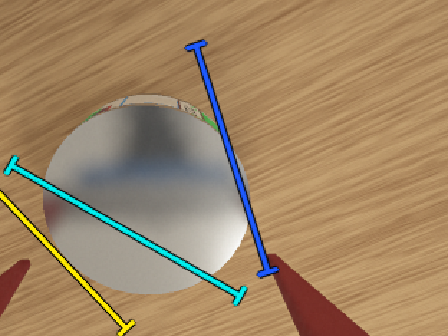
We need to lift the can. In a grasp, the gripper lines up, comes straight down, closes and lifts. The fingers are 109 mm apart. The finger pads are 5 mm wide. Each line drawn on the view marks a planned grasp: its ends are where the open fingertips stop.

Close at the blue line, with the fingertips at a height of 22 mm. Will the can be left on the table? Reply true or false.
true
